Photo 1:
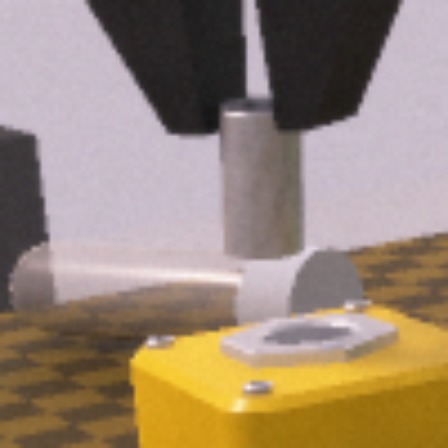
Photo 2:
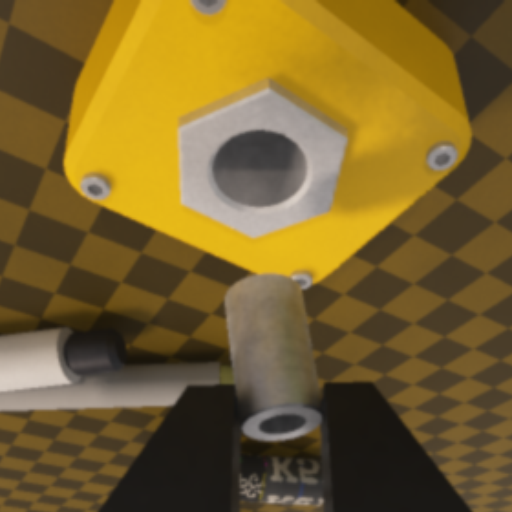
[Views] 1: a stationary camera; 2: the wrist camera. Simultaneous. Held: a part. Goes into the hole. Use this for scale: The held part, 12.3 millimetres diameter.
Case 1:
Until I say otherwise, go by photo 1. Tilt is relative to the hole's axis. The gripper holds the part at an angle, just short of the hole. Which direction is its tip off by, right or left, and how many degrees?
Left, 4 degrees
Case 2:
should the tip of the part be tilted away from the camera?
no
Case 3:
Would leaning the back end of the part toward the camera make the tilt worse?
Yes
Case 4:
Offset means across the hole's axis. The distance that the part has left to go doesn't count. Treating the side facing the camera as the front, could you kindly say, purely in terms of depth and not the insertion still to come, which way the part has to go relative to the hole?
Toward the back
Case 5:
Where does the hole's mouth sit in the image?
(308,331)
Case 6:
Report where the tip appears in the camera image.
(264,249)
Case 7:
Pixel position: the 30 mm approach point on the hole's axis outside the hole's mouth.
(290,140)
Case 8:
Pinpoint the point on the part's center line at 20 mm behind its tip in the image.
(260,118)
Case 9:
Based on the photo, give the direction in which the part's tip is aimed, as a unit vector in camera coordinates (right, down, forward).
[0.04, 0.93, 0.37]
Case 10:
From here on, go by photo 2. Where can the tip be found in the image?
(263,298)
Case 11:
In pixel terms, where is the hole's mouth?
(260,174)
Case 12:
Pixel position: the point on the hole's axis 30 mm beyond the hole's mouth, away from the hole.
(265,340)
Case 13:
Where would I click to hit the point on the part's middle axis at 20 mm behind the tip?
(280,412)
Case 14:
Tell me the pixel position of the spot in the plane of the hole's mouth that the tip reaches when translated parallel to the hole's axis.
(261,224)
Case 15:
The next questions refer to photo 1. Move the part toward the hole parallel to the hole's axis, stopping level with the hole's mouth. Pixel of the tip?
(273,347)
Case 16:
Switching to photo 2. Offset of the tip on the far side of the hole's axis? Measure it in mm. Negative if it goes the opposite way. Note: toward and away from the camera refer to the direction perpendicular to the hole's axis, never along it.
10
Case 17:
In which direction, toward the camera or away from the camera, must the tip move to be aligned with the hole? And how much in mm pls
toward, 10 mm
